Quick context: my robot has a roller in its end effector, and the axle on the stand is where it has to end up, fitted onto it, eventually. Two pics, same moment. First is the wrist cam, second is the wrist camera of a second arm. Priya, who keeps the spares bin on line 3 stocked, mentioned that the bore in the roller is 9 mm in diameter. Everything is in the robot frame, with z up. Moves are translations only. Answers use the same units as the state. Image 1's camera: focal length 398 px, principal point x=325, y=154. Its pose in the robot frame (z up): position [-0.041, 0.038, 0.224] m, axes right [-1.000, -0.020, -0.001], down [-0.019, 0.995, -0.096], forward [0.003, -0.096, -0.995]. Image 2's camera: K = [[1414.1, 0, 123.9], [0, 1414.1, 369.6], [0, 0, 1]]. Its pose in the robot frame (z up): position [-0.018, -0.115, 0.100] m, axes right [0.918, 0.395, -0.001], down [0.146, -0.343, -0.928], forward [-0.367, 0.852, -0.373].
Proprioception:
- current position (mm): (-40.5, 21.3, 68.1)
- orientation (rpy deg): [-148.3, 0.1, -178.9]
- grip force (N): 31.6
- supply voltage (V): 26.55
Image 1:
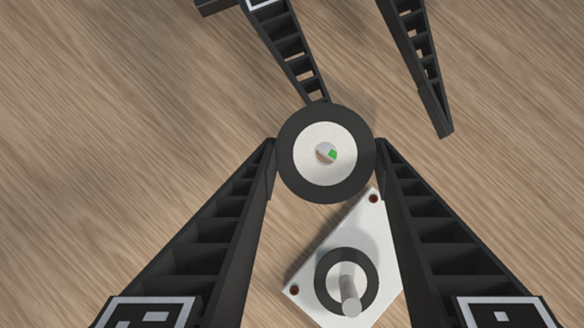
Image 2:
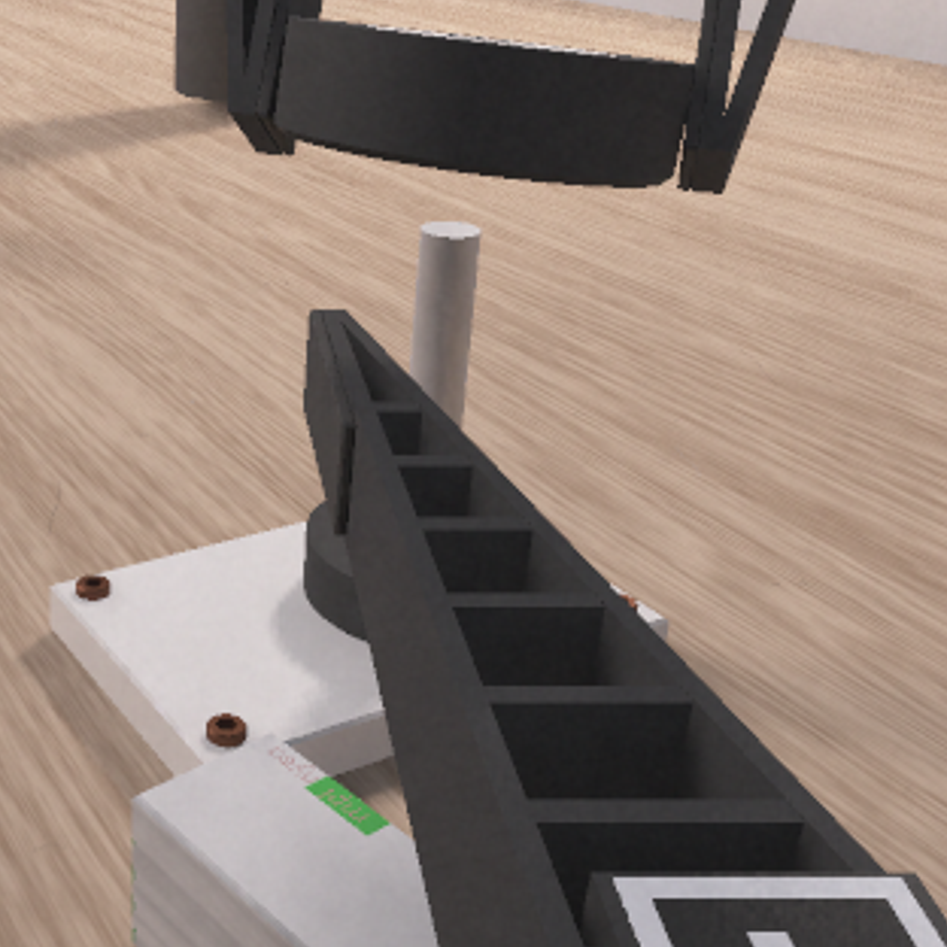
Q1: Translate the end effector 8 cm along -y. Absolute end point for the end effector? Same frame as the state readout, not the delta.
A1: (-40.5, -58.7, 68.1)
